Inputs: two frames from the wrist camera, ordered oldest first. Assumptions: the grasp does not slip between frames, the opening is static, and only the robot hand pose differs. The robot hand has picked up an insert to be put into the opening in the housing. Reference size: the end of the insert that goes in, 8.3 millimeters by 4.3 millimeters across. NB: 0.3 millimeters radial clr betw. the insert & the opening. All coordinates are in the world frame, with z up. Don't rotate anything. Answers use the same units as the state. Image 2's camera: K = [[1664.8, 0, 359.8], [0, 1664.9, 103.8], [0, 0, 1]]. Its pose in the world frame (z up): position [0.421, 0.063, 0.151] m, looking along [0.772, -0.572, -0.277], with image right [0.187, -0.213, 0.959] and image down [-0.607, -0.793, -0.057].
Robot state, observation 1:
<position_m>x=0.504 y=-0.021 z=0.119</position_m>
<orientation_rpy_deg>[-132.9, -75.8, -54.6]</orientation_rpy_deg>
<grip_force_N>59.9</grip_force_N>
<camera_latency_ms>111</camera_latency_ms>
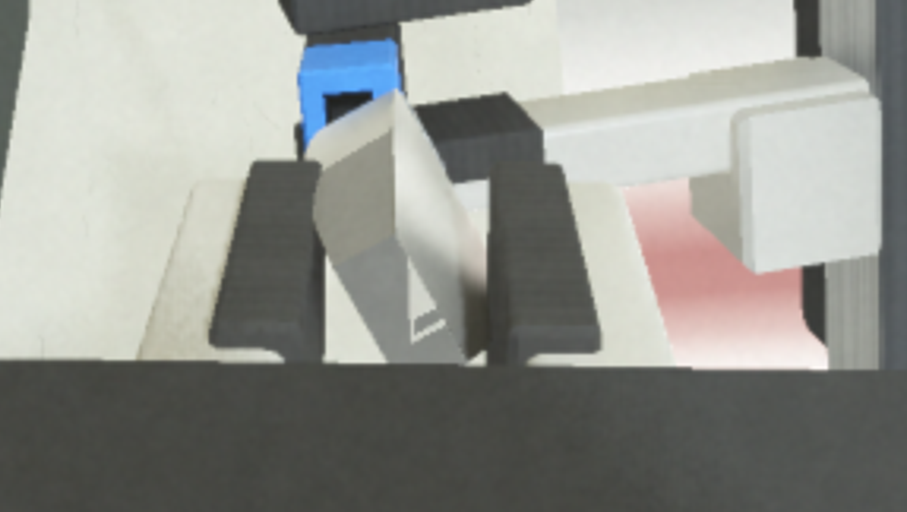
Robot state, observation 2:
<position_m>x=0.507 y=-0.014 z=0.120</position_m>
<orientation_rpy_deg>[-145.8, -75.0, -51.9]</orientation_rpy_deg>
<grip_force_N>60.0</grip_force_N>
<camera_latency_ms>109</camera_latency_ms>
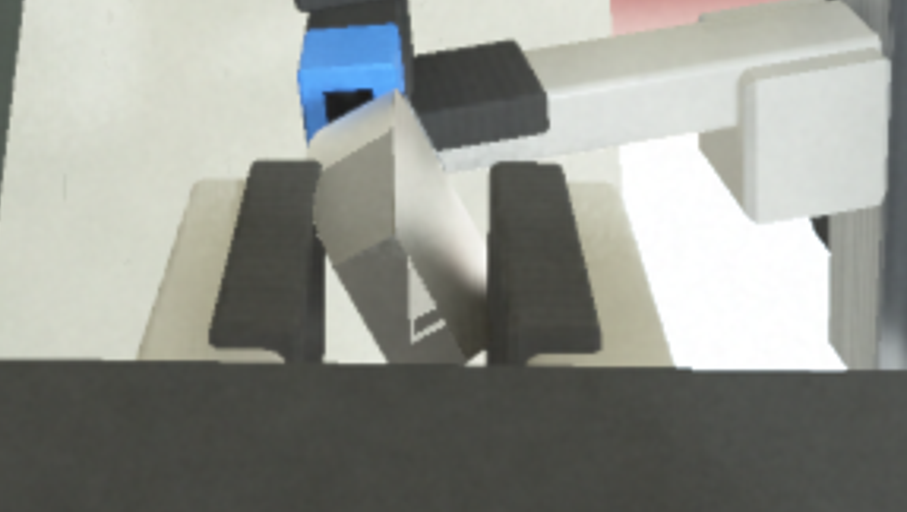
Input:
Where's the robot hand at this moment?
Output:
x=0.507 y=-0.014 z=0.120
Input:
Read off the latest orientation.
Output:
[-145.8, -75.0, -51.9]
